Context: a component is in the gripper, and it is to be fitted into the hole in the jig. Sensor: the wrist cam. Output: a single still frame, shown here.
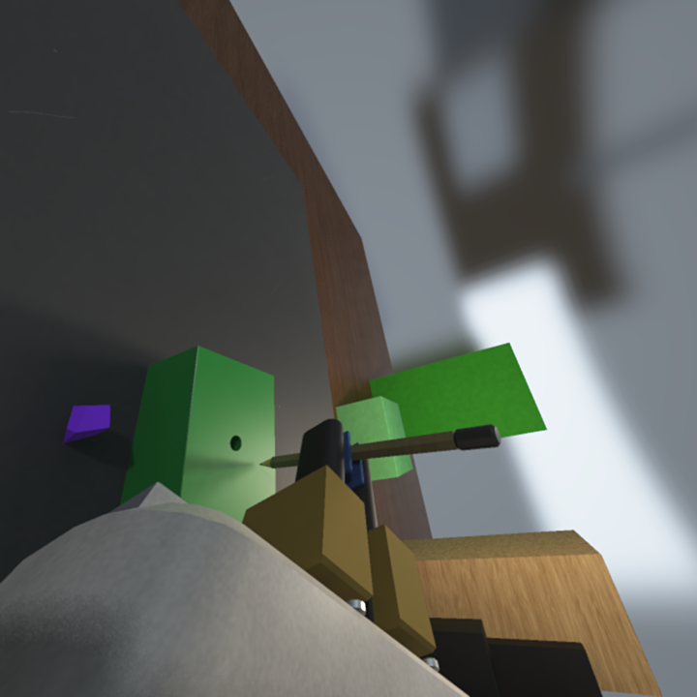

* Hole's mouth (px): (236,443)
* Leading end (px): (259,464)
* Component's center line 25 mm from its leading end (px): (285,461)
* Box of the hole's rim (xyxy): [230, 435, 241, 451]
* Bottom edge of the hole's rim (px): (236,451)
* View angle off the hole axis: 45 degrees
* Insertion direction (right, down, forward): [-0.90, 0.29, 0.32]
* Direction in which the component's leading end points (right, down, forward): [-0.76, 0.32, 0.57]
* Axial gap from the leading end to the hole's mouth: 1.8 mm
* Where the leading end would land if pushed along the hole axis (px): (257,464)
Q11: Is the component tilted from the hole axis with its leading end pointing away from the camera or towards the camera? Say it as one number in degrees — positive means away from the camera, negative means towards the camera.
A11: 16
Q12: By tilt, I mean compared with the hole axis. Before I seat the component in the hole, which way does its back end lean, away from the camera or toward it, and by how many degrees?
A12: Toward the camera, by 16 degrees.
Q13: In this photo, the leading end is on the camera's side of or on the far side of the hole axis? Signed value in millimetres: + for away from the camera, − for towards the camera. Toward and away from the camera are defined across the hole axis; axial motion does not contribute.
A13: 15.8
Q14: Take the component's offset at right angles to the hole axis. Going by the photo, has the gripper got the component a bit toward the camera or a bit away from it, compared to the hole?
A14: A bit away from the camera, 15.8 mm.
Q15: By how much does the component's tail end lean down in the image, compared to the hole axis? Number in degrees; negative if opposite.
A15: 1
